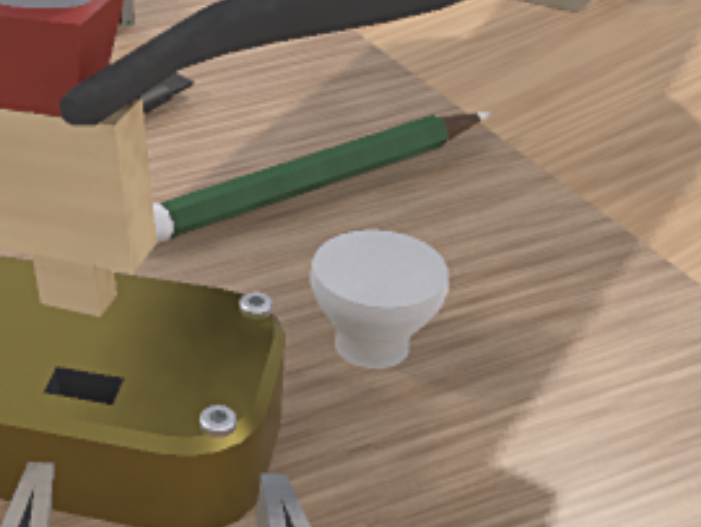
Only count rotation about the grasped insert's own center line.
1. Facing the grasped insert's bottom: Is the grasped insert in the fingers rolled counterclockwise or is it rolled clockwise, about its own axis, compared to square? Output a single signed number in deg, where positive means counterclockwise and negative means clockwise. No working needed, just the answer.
-11

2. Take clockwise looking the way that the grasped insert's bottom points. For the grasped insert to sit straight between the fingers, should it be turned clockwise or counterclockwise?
Clockwise

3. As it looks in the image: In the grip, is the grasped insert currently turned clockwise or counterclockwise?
Counterclockwise
